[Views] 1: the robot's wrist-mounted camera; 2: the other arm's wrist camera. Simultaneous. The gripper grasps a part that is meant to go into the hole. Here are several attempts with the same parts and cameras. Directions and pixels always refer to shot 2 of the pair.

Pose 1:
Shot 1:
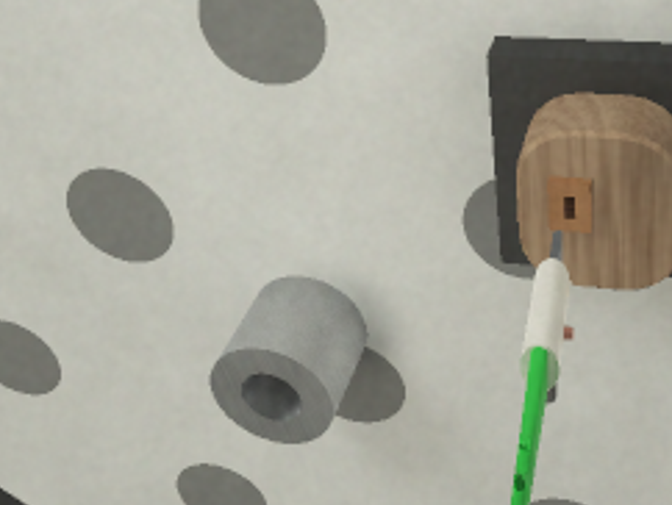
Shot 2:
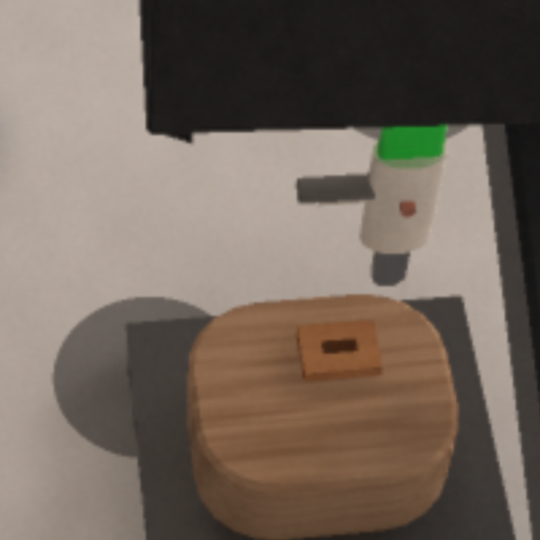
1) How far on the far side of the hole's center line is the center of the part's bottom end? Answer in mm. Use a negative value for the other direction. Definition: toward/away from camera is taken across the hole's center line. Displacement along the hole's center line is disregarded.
0.9
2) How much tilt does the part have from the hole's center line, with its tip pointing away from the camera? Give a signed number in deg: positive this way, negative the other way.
3
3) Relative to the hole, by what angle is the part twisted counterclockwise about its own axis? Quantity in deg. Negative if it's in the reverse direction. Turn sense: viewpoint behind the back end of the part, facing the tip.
-1
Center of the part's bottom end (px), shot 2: (386, 283)

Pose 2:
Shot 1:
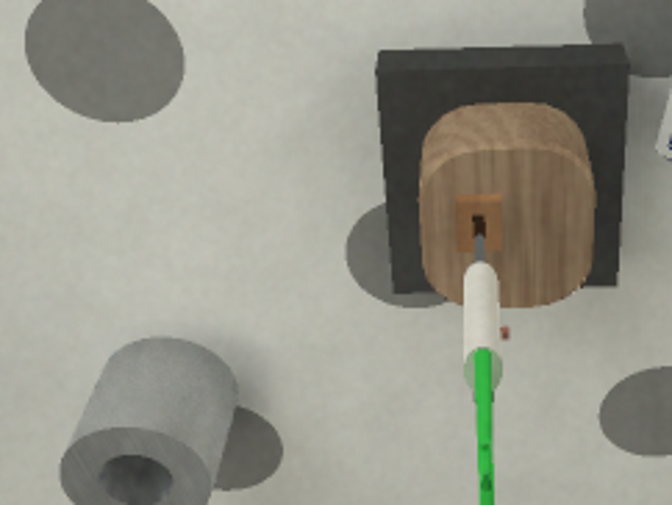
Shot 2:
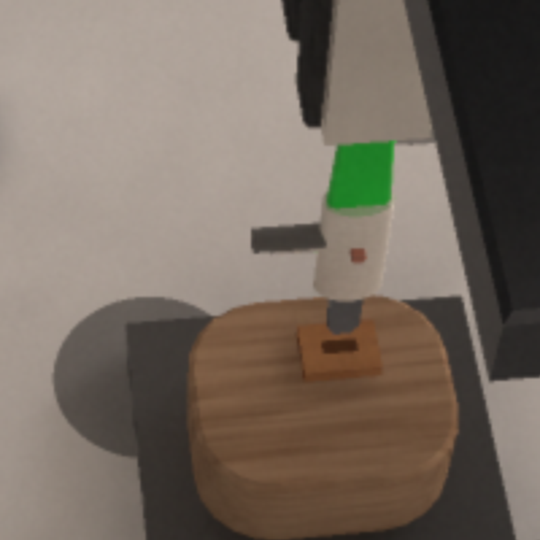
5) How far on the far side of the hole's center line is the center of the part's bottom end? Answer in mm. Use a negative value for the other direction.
0.0
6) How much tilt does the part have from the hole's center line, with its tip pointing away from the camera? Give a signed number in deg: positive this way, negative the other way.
0
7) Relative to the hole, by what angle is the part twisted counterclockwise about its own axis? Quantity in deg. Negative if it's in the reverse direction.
0
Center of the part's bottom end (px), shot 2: (341, 331)

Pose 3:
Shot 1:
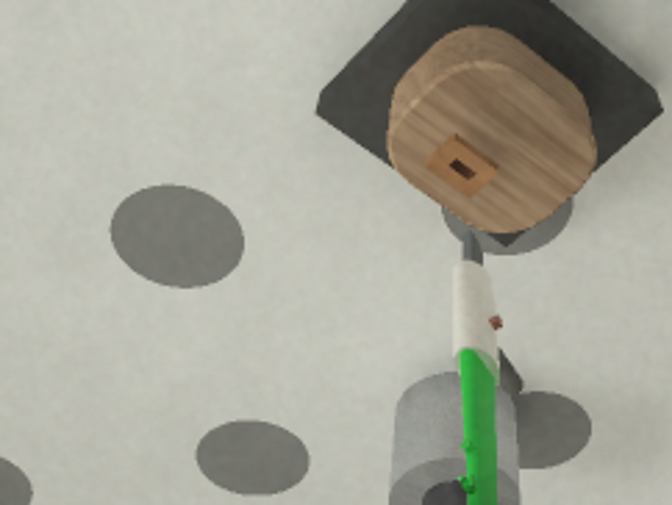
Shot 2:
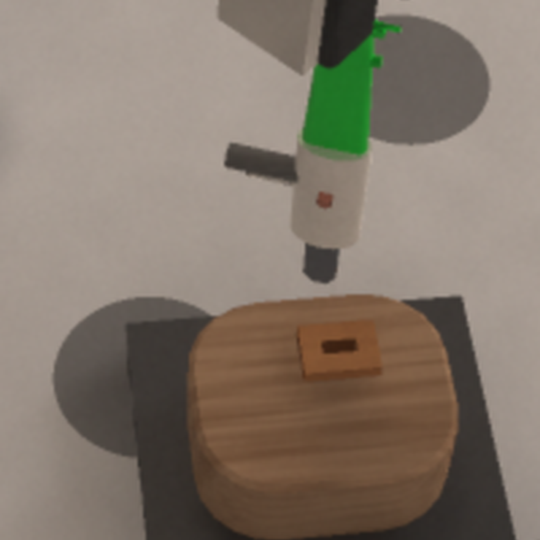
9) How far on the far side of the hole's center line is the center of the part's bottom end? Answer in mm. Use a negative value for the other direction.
0.6
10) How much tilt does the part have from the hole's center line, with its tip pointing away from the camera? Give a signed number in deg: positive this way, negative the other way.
1
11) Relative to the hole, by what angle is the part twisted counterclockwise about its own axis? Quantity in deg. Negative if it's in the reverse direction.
-21
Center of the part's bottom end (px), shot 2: (319, 280)

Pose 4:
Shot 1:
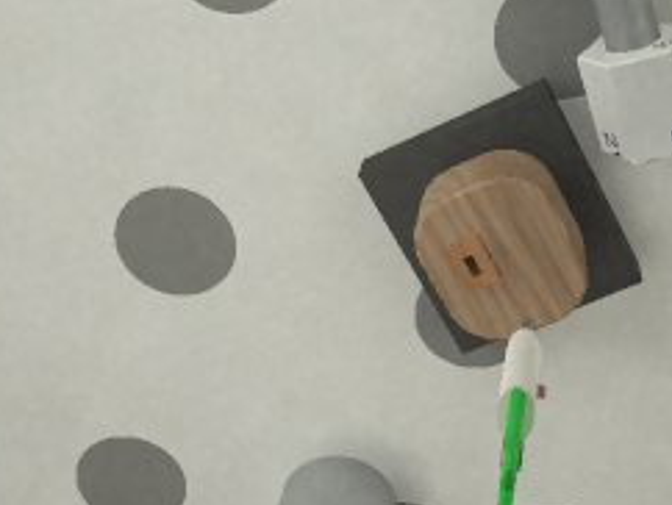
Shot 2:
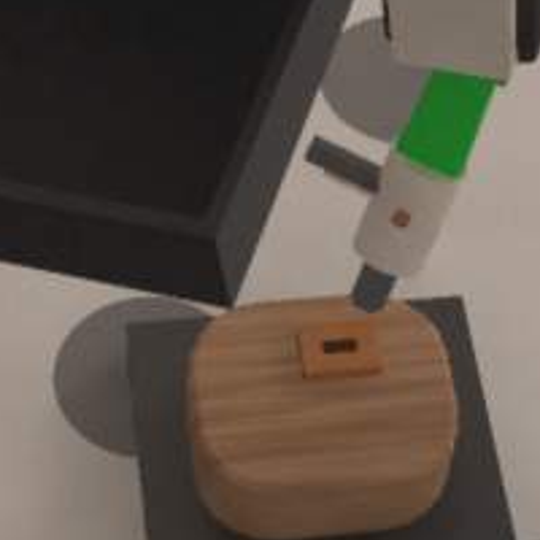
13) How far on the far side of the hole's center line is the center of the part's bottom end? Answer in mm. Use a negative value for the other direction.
-9.4
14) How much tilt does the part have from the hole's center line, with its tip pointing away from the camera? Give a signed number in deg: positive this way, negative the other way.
-2
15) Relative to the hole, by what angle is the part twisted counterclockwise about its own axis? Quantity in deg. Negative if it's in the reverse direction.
-31
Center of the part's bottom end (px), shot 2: (363, 308)

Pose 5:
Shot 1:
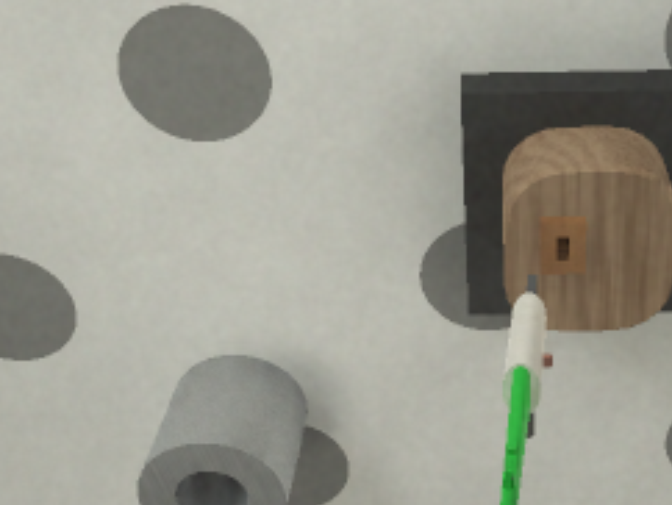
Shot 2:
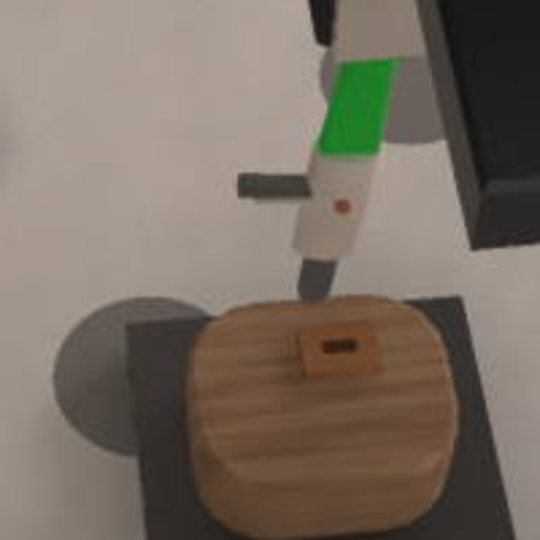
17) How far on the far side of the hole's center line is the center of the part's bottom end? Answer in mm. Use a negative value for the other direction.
3.6
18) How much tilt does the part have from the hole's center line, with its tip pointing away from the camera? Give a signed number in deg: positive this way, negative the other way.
-7
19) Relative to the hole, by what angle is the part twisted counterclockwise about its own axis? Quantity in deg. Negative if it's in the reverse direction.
0
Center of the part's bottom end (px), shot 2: (310, 301)
